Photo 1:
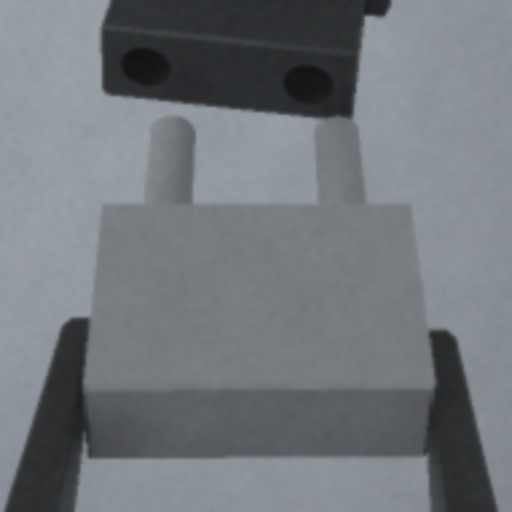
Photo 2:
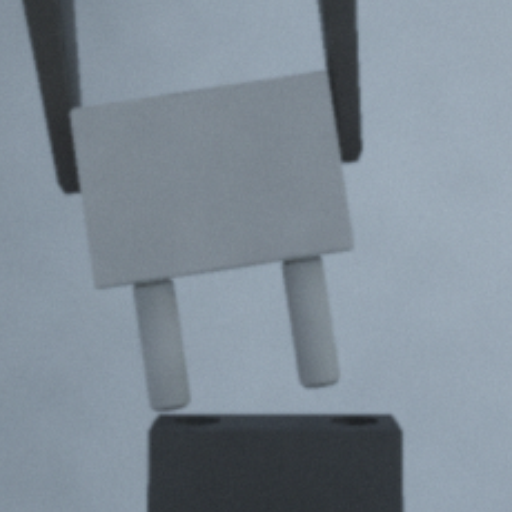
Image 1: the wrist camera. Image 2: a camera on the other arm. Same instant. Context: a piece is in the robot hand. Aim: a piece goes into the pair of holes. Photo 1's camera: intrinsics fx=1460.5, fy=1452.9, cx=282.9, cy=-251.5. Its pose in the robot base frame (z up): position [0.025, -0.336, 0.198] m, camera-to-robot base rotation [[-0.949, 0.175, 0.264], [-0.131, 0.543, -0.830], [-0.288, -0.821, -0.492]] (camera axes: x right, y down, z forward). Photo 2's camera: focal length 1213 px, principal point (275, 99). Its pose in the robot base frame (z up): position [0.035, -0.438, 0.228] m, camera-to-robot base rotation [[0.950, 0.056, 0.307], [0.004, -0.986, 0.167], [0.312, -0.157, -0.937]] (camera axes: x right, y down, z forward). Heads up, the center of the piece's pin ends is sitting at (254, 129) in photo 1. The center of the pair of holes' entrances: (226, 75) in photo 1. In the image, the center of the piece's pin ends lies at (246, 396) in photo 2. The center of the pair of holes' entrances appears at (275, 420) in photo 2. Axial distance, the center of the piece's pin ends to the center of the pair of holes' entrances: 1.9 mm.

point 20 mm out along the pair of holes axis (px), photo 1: (195, 209)
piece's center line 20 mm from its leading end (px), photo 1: (256, 269)
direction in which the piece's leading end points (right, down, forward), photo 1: [-0.03, -0.48, 0.88]
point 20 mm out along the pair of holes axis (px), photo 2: (275, 248)
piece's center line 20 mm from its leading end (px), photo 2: (221, 233)
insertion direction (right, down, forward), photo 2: [0.00, 1.00, -0.09]
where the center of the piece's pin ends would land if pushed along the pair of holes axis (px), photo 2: (246, 412)
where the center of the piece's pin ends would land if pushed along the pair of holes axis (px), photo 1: (256, 117)

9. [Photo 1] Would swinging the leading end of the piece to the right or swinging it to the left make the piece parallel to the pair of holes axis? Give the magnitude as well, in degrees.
9° right

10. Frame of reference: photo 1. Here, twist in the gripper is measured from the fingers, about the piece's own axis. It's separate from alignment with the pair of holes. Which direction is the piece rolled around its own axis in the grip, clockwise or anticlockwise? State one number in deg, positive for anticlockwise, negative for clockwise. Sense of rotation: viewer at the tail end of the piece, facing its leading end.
0

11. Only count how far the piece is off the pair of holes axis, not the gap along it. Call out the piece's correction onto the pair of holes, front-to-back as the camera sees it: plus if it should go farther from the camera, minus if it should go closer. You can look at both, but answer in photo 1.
-5.2 mm

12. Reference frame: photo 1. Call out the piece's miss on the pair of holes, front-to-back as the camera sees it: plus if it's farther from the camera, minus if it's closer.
+5.2 mm
